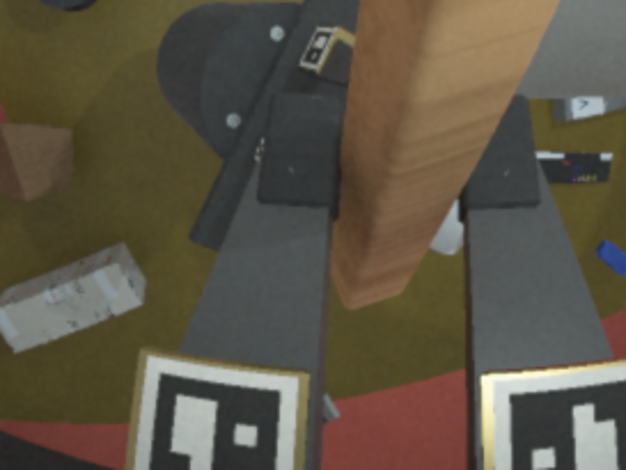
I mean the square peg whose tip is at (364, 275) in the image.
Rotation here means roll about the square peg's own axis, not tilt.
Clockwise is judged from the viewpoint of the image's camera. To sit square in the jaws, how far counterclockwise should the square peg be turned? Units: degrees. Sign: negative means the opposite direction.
-24
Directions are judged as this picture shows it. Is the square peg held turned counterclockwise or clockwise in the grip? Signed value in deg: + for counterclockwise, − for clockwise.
24
